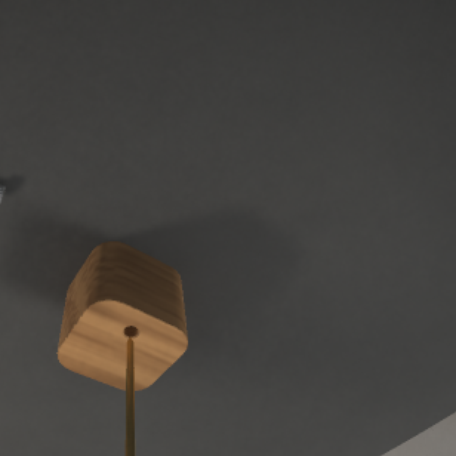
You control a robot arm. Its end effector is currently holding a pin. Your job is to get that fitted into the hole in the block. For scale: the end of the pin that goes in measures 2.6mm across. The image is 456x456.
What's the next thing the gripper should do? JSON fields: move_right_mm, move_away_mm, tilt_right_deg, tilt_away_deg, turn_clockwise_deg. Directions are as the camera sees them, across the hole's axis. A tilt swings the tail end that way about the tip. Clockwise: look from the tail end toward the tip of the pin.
{"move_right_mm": 0.2, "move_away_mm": 4.1, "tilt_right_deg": 0, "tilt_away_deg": 10, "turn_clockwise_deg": 0}
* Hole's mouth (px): [130, 332]
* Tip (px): [130, 337]
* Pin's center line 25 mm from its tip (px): [130, 383]
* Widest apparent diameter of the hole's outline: 15 px
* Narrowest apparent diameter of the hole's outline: 11 px
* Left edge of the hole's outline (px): [123, 332]
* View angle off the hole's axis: 44 degrees
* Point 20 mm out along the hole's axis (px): [130, 373]
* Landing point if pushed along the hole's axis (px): [130, 324]
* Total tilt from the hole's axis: 10 degrees
